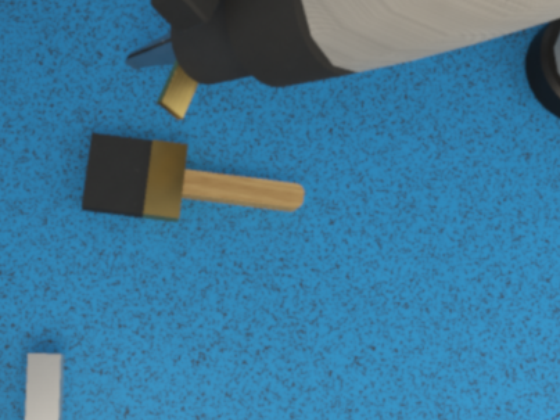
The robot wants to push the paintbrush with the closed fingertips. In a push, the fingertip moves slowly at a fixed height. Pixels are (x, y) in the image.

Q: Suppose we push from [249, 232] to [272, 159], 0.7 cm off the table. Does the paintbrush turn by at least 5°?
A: Yes
